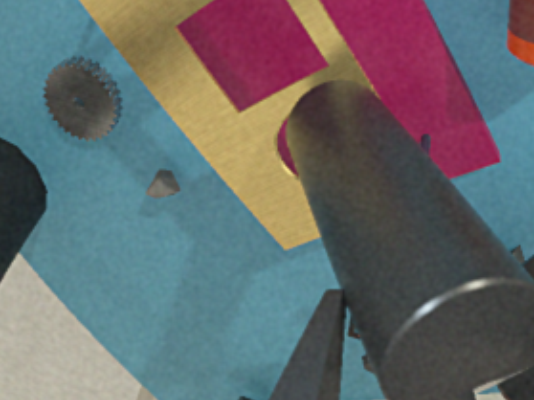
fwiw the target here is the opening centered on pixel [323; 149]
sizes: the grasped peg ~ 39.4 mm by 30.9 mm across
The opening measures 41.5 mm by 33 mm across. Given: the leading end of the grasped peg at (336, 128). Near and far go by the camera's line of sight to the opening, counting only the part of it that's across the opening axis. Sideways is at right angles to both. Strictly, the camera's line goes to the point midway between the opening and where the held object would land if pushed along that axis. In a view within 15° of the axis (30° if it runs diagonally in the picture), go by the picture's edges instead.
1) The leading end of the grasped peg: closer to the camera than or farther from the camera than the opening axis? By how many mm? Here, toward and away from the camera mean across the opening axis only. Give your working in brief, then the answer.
Tip at (336, 128), opening at (323, 149)
Gap along the axis ≈ 9.8 mm
Pushed straight in, it lands at (341, 115)
Its miss has a component of 38.4 px closer to the camera
Scale that way ≈ 2.01 px/mm
Offset = 38.4 / 2.01 = 19.1 mm
Final answer: closer, 19.1 mm
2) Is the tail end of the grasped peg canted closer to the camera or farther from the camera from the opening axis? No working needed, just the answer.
closer
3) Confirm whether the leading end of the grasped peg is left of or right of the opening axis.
right
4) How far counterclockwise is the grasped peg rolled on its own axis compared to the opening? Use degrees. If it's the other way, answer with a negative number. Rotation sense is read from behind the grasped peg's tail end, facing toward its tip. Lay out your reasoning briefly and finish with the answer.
Across its tip, its midline runs from (288, 140) to (383, 117)
Matched to the opening, that would run from (296, 156) to (377, 100)
So it's rolled about 23° clockwise
Final answer: -23
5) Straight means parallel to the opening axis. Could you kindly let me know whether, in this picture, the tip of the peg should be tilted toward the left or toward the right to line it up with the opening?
The tip should be tilted toward the right.
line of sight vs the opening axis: 37°
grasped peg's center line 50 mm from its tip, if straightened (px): (307, 214)
